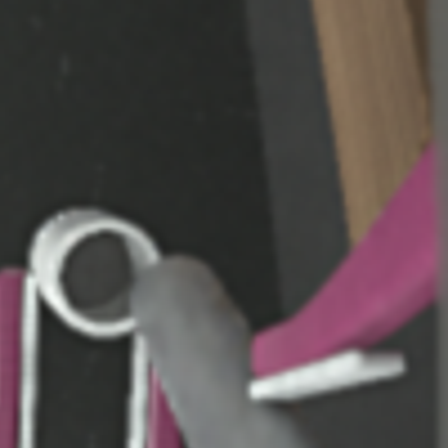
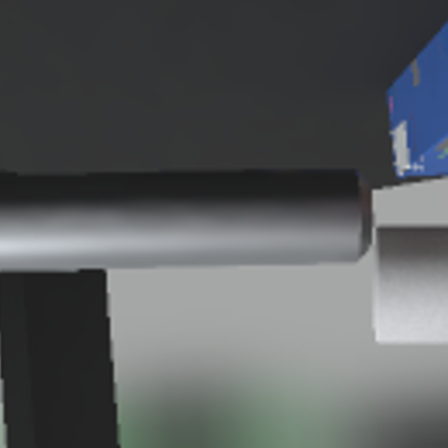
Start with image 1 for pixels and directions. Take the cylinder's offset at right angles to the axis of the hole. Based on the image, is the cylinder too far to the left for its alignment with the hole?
No
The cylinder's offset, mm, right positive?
9.7 mm
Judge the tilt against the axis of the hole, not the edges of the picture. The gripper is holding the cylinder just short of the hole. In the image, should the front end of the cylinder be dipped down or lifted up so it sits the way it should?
down
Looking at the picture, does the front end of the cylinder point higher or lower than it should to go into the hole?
higher
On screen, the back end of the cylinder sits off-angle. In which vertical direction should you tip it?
Up
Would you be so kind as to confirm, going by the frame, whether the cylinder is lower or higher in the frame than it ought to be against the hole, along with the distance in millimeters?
Lower, 2.9 mm
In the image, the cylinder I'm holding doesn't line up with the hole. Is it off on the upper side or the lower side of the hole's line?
lower
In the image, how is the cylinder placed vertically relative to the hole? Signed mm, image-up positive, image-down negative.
-2.9 mm
